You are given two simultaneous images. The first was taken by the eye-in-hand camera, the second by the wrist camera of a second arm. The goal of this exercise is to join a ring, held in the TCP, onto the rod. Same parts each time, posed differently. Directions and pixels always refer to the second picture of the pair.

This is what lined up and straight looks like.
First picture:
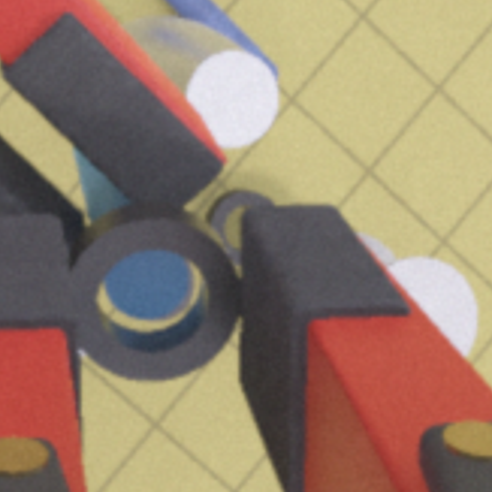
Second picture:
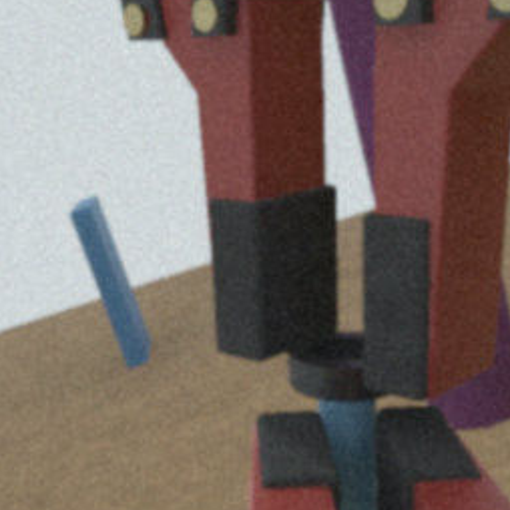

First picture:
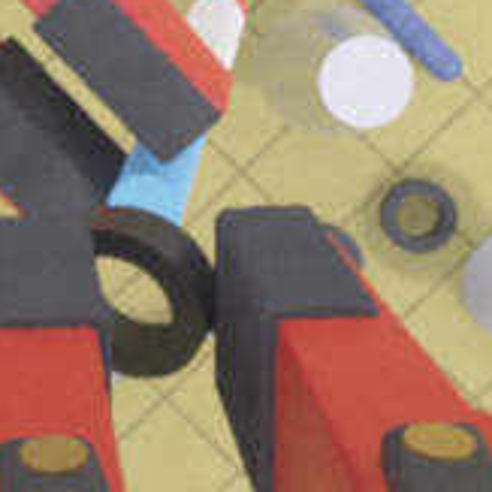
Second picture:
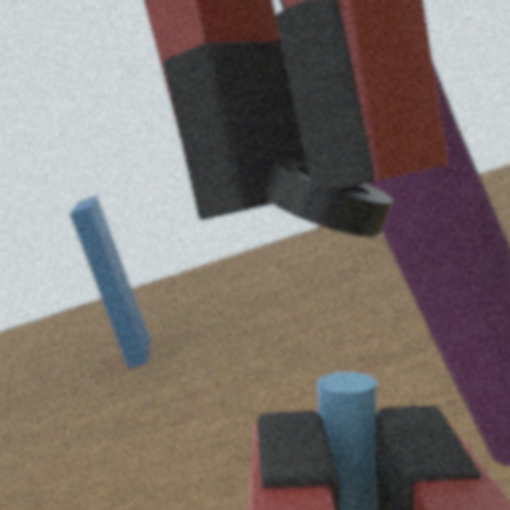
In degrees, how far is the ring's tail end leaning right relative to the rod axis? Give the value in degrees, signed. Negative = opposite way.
+20
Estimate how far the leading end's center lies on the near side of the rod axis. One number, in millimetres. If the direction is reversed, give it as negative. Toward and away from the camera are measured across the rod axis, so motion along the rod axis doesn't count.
-0.2
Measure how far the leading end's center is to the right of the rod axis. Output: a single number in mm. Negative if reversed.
-3.5
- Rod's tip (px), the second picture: (346, 382)

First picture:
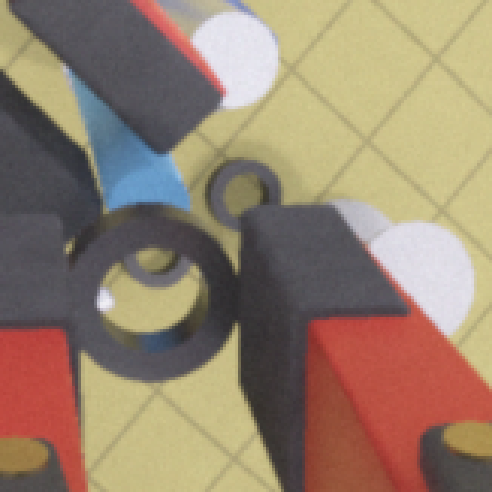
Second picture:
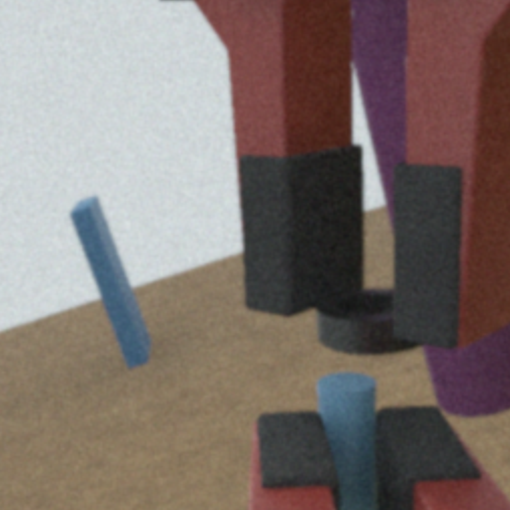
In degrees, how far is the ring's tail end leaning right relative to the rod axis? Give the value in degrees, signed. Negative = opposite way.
-2
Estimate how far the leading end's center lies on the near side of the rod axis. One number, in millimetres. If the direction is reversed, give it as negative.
-4.4
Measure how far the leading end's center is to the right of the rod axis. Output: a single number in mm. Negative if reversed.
+4.5
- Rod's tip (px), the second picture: (346, 382)

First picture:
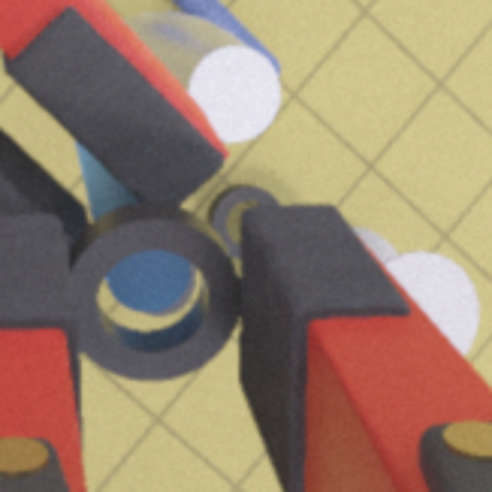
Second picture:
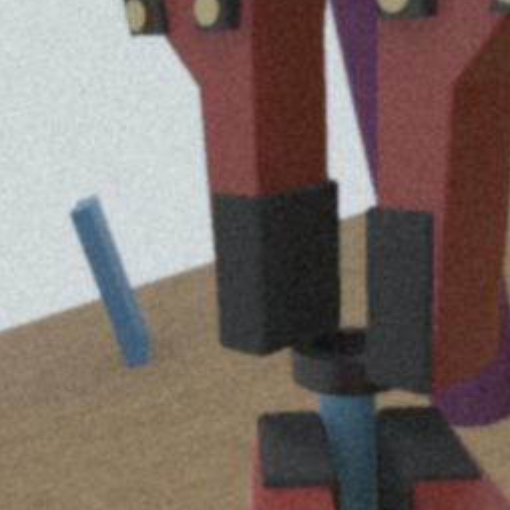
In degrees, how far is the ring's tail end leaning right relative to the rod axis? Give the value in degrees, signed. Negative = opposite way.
0
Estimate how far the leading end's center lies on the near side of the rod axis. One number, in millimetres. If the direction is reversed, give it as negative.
-0.2
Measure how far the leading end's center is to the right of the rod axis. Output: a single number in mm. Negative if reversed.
+0.5
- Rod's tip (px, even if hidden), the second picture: (346, 382)
